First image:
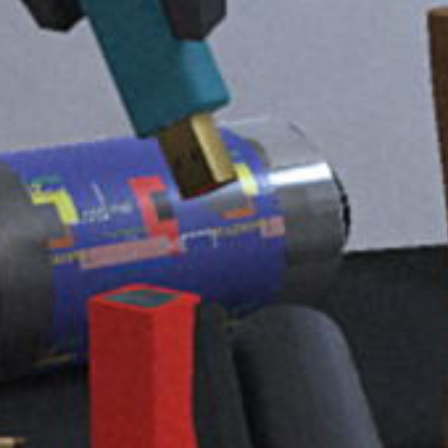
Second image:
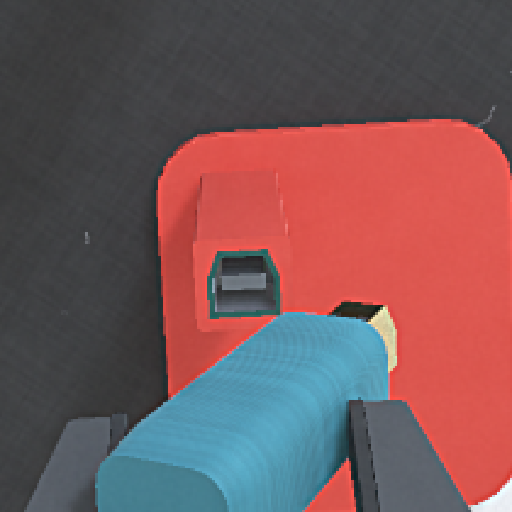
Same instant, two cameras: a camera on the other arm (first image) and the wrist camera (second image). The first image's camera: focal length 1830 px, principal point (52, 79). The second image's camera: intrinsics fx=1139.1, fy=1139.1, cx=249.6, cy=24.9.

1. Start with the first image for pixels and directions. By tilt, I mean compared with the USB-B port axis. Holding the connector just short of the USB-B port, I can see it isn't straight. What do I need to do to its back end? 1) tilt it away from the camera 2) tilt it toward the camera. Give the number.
2
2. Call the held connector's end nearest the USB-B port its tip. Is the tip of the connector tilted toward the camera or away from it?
toward
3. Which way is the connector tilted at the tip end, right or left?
Right
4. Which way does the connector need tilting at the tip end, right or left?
Left
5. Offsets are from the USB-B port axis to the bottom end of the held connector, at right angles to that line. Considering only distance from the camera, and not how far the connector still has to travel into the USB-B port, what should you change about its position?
Move it farther from the camera
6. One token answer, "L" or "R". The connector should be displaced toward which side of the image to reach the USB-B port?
L
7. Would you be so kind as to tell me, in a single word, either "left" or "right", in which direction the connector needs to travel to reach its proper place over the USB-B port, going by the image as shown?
left
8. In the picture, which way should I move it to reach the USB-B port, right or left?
left
